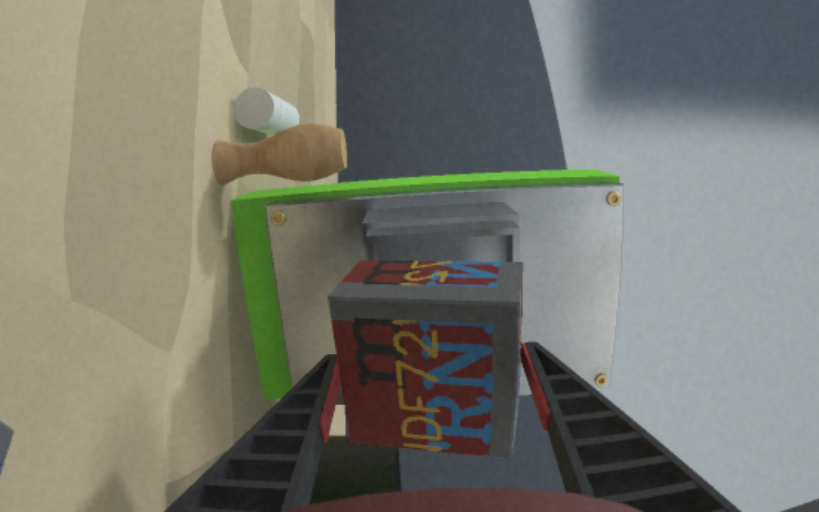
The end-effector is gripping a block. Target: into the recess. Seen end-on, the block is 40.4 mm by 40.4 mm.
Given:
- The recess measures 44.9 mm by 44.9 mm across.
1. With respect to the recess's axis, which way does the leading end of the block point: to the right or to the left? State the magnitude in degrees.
right, 14°
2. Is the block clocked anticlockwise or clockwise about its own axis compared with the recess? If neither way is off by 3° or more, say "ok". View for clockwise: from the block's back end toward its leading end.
ok
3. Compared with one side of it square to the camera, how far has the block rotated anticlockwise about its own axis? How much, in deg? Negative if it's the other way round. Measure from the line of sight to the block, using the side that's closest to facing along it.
+20
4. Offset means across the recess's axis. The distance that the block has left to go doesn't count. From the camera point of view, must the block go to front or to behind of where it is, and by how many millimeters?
To behind, 6.5 mm
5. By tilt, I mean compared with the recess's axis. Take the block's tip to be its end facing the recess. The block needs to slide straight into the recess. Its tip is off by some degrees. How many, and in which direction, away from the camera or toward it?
3 degrees, toward the camera.
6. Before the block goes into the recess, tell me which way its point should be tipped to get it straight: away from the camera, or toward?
Away
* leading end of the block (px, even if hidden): (443, 333)
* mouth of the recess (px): (446, 304)
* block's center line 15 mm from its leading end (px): (431, 364)
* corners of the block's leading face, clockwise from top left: (363, 261), (520, 263), (516, 400), (378, 390)
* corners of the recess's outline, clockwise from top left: (373, 242), (512, 234), (511, 360), (383, 368)
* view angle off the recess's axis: 21°
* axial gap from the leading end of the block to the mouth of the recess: 37.0 mm
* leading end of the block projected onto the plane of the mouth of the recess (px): (436, 287)
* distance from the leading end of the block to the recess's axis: 6.9 mm
